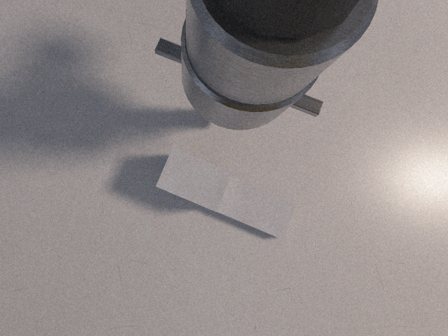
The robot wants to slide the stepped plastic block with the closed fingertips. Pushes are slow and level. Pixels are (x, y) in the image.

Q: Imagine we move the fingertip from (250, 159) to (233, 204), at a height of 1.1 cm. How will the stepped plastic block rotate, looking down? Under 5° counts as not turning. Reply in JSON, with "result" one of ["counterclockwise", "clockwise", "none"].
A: {"result": "clockwise"}
